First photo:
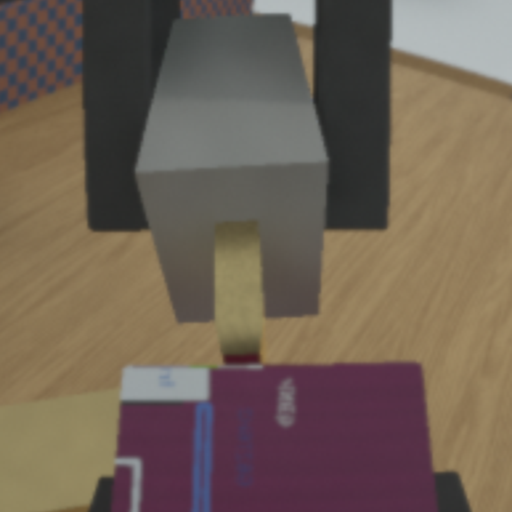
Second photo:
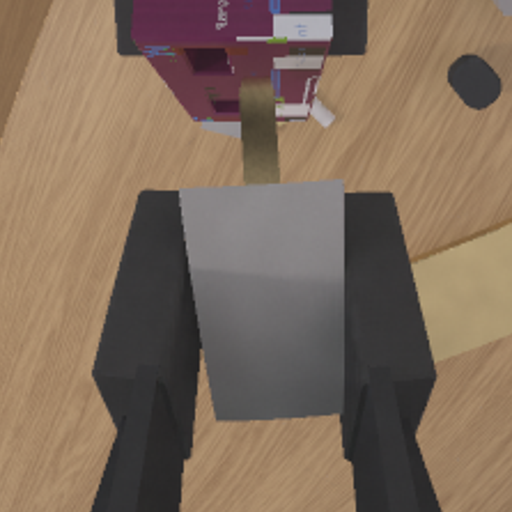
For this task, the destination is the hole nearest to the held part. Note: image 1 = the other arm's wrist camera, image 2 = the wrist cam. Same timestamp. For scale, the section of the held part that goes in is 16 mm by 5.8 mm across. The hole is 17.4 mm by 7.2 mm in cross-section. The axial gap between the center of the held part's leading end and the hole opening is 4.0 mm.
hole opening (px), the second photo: (208, 63)
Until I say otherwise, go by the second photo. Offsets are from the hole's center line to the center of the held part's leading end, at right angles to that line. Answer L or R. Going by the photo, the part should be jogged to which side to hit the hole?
L
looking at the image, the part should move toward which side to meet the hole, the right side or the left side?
the left side
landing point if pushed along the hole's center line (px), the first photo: (244, 405)
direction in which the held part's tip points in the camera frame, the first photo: [0.08, 0.82, -0.56]
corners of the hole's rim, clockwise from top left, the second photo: (181, 49), (224, 49), (231, 75), (195, 75)
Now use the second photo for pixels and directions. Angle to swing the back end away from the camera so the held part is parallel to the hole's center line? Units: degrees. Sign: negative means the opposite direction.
-1
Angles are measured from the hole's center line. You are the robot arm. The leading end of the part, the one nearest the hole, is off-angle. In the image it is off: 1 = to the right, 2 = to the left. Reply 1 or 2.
2
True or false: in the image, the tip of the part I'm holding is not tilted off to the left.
False
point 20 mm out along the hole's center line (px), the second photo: (207, 173)
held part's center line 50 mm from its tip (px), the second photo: (276, 364)
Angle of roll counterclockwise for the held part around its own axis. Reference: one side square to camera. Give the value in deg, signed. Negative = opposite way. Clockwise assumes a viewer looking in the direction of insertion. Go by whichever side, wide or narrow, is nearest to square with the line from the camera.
+1
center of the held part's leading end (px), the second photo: (257, 84)
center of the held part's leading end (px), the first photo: (244, 376)
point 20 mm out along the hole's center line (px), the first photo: (309, 269)
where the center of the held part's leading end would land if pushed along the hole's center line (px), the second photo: (257, 63)
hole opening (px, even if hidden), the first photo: (314, 403)
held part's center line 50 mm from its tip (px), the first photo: (237, 104)
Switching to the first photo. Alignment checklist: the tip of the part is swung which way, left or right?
right
